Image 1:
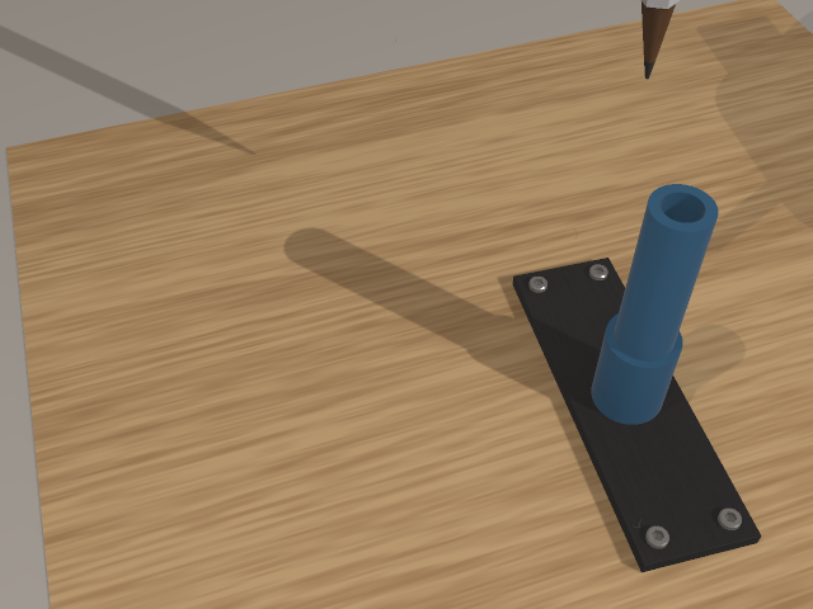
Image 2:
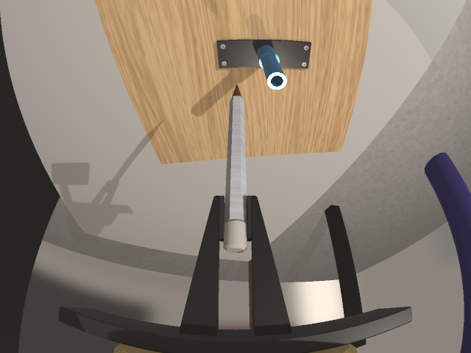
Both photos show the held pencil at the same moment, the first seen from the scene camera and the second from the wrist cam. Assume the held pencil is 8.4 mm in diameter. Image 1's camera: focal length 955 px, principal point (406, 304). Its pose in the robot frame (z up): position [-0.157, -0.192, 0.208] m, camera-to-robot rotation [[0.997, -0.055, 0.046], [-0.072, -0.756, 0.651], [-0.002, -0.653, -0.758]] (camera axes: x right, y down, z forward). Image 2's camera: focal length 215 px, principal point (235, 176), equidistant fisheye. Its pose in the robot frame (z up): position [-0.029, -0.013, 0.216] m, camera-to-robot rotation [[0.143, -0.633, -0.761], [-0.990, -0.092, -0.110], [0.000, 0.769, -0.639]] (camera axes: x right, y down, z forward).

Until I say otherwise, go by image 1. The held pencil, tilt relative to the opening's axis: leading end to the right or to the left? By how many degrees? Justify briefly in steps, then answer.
Leading end at (647, 78)
10 mm back along its center line: (653, 38)
If it were straight, that would be at (656, 38)
The difference has a component of 2.9 px to the left
At about 4.85 px/mm, that's 2.9 / 4.85 = 0.6 mm
Its tail end leans asin(0.6 / 10) = 3° that way, so its leading end points to the right
=> right, 3°

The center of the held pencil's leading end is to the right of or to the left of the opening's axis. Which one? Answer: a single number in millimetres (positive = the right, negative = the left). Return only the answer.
-13.9

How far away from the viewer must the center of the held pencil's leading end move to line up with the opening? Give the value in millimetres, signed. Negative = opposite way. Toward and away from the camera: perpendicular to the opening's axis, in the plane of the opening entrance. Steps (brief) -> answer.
Image 1: leading end at (647, 78), opening at (682, 207)
Image 2: leading end at (237, 85), opening at (277, 81)
Let g be the gap along the axis, d the offset away from image 1's camera, and s the offset to the right in image 1
s ≈ -13.9 mm
In image 1 it looks 25.0 mm out along the axis: 0.75 g + 0.66 d + 0.03 s = 25.0
In image 2 it looks -6.7 mm out along the axis: 0.45 g - 0.74 d - 0.5 s = -6.7
Solving: g = 11.5 mm, d = 25.4 mm
=> -25.4
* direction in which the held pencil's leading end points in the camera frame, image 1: [0.06, 0.65, 0.76]
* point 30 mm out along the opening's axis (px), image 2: (284, 101)
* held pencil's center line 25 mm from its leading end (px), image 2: (236, 105)
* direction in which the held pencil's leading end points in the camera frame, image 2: [0.01, -0.81, 0.59]
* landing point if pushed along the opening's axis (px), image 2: (236, 78)
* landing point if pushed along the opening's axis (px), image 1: (637, 120)

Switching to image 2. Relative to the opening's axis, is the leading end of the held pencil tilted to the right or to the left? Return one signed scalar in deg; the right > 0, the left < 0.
1

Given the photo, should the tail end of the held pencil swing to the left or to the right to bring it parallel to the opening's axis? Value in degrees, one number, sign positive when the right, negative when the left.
1

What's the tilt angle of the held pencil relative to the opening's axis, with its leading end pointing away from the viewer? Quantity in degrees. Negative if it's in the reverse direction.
-3
